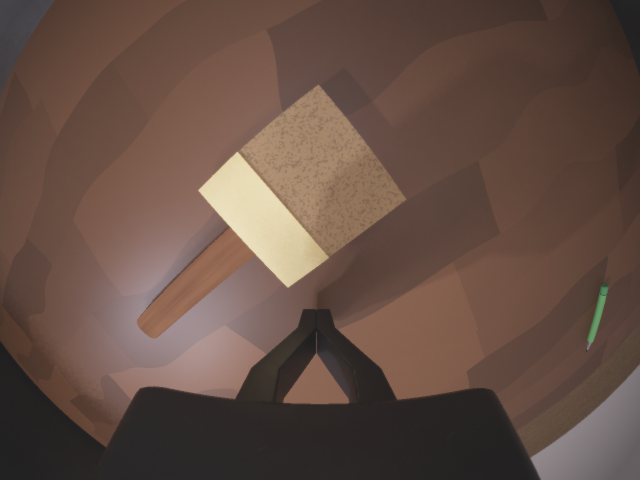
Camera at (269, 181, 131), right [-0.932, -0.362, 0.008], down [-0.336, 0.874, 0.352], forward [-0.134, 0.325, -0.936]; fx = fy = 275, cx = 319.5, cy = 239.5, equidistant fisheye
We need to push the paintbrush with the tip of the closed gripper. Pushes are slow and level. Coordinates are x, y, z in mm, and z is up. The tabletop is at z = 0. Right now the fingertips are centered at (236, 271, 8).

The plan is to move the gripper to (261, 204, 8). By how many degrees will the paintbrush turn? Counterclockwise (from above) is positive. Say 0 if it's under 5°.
21

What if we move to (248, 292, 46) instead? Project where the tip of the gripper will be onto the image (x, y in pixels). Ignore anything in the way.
(277, 392)

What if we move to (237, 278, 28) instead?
(309, 356)

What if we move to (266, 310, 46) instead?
(235, 401)
